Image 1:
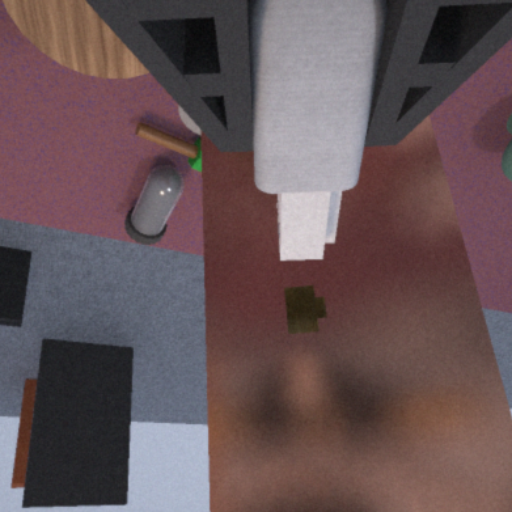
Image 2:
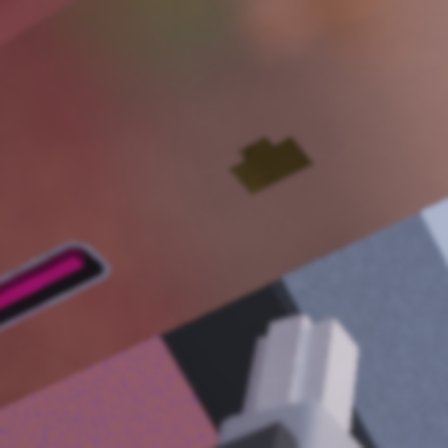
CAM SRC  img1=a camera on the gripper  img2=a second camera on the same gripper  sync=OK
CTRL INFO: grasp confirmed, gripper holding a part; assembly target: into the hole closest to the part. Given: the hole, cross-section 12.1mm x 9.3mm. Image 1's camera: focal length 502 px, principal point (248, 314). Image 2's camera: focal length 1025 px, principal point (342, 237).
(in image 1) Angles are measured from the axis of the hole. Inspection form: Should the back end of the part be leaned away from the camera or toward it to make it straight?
The back end should be leaned 10° toward the camera.

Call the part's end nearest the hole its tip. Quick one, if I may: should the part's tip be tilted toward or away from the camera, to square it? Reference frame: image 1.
Away

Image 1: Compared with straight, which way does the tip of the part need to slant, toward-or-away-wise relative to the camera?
Away from the camera

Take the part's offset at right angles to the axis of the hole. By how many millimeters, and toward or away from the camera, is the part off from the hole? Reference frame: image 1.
3.9 mm toward the camera.

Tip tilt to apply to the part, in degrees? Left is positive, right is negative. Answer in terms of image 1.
-3°

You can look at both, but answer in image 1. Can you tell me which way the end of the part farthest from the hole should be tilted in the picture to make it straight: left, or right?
Left

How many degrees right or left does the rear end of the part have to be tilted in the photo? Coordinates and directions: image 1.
3° left.
